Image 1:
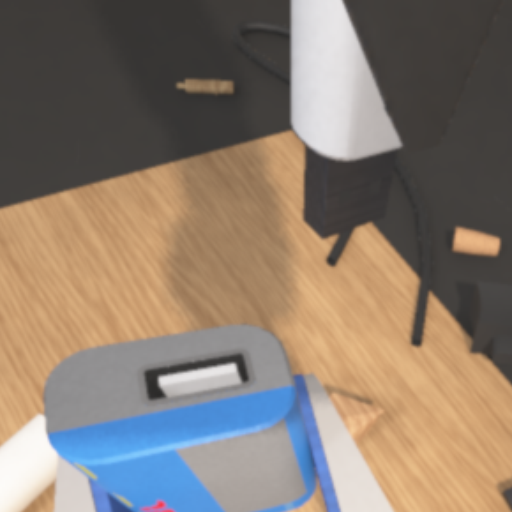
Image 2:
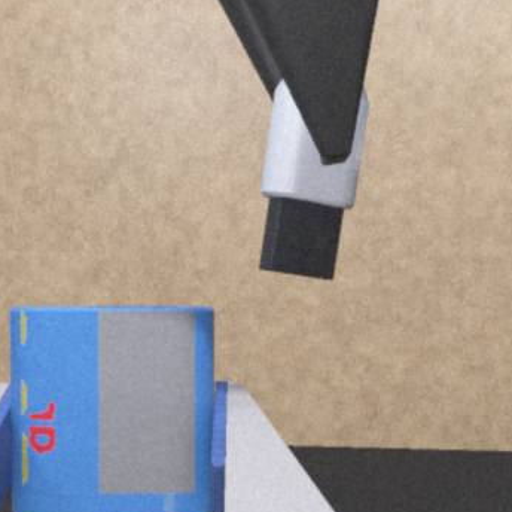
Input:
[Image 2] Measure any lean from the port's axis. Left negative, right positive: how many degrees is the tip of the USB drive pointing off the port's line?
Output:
-8°

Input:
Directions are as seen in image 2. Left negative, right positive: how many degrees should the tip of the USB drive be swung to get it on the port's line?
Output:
8°

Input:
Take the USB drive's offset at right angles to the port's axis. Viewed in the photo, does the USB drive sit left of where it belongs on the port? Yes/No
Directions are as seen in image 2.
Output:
No

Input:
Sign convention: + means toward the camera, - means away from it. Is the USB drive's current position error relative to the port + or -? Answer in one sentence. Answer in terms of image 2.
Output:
The error is -.
